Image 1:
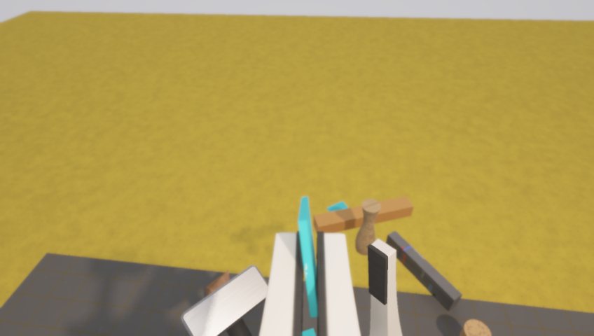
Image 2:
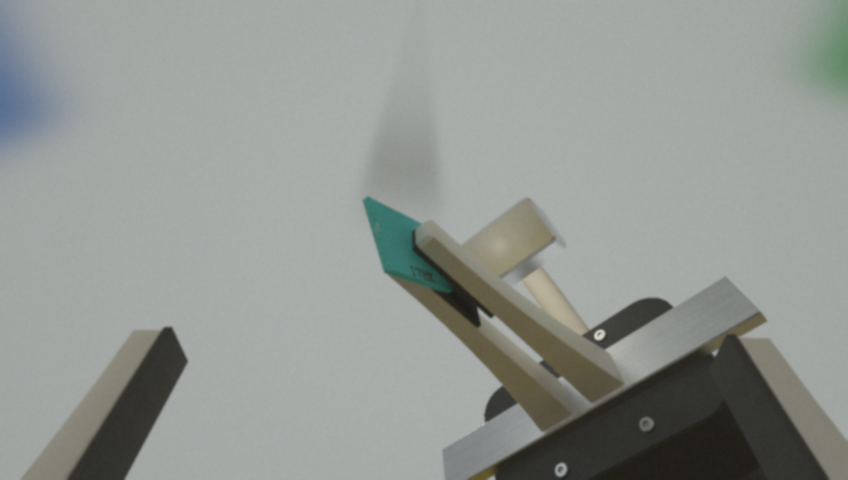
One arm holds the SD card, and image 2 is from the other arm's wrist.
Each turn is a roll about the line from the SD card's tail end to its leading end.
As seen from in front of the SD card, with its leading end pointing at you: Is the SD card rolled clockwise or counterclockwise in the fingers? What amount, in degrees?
clockwise, 7.1°
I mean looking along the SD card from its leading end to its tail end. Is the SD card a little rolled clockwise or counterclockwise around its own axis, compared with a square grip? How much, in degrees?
clockwise, 7.1°
